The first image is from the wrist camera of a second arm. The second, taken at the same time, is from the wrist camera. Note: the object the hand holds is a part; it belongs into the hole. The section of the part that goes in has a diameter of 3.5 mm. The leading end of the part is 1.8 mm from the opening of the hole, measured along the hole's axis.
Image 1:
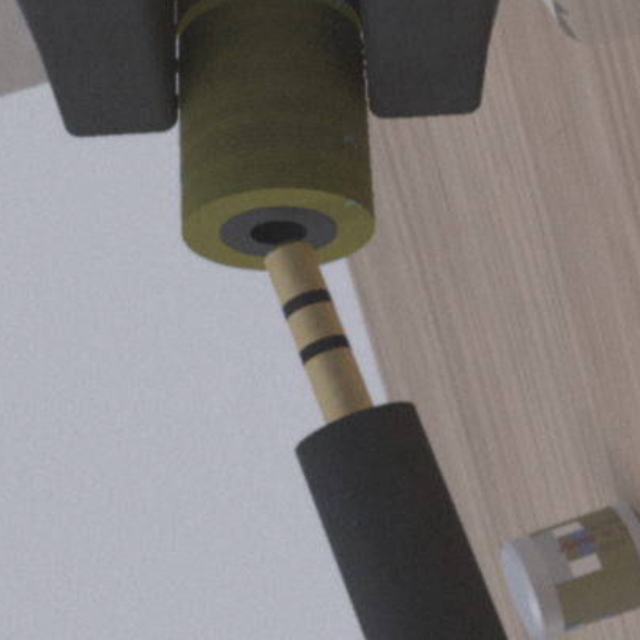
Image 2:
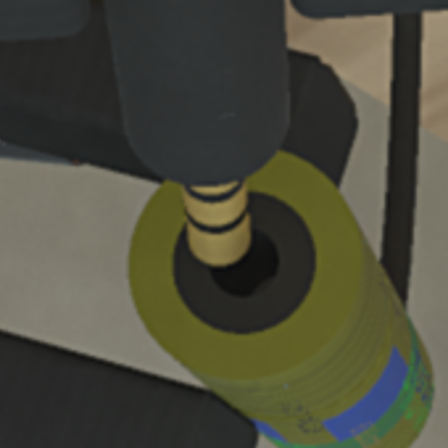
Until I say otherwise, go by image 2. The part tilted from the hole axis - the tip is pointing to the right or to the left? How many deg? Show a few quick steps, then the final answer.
Tip at (219, 242)
20 mm back along its center line: (200, 51)
If it were straight, that would be at (148, 154)
The difference has a component of 47.8 px to the right
At about 19.83 px/mm, that's 47.8 / 19.83 = 2.4 mm
Its rear end leans asin(2.4 / 20) = 7° that way, so its tip points to the left
Final answer: Left, 7°
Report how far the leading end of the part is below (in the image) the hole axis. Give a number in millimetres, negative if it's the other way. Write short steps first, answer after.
Tip at (219, 242), hole at (244, 262)
Gap along the axis ≈ 1.8 mm
Pushed straight in, it lands at (225, 249)
Its miss has a component of 13.8 px toward the top of the picture
Scale that way ≈ 16.89 px/mm
Offset = 13.8 / 16.89 = 0.8 mm
Final answer: -0.8
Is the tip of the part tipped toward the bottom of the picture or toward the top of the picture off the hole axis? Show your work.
Tip at (219, 242)
20 mm back along its center line: (200, 51)
If it were straight, that would be at (148, 154)
The difference has a component of 106.3 px toward the top of the picture
At about 19.63 px/mm, that's 106.3 / 19.63 = 5.4 mm
Its rear end leans asin(5.4 / 20) = 16° that way, so its tip points toward the bottom of the picture
Final answer: Down
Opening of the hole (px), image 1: (278, 232)
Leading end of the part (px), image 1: (285, 248)
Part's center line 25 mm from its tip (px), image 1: (414, 581)
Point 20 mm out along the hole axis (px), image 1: (291, 505)
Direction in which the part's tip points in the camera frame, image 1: [-0.35, -0.90, 0.27]
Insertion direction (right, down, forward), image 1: [-0.06, -0.95, 0.32]
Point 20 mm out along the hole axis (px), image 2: (177, 179)
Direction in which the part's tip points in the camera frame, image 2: [0.02, 0.39, 0.92]
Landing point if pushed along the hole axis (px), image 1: (284, 224)
